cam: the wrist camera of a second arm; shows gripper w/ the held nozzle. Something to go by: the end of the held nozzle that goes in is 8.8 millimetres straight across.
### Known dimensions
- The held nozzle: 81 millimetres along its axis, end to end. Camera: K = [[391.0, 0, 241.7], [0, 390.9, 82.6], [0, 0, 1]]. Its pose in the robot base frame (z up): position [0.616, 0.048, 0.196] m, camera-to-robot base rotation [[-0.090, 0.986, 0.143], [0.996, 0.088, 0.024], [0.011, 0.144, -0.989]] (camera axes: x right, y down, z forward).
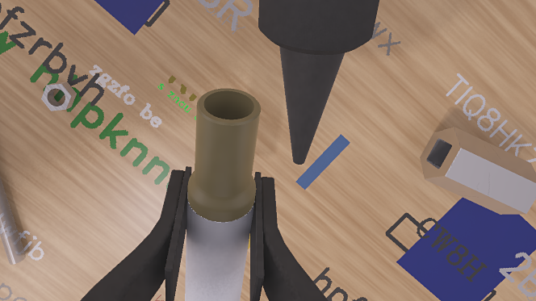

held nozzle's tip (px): (298, 160)
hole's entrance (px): (229, 104)
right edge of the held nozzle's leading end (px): (304, 161)
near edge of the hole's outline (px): (225, 119)
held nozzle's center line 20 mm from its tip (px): (313, 37)
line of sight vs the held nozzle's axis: 49°
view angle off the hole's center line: 56°
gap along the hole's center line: 10 mm
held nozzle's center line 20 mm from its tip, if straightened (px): (325, 39)
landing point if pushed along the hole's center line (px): (289, 205)
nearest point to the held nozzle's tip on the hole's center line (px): (232, 65)

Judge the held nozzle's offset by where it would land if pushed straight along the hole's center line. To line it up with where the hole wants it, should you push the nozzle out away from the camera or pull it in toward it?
Push out

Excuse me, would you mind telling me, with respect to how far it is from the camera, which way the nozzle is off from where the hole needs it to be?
Too near the camera

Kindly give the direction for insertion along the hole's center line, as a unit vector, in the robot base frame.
[0.92, 0.00, -0.39]

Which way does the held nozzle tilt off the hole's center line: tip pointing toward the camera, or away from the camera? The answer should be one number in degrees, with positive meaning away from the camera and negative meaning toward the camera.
-1

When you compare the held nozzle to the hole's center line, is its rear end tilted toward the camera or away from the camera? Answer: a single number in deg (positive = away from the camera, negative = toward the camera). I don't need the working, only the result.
1

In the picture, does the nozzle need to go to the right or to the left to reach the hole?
It needs to go to the left.

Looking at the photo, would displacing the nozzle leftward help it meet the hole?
Yes

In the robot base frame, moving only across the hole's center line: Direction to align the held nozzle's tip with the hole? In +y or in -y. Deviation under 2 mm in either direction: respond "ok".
-y

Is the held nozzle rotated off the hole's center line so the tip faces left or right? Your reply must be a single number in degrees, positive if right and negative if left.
4
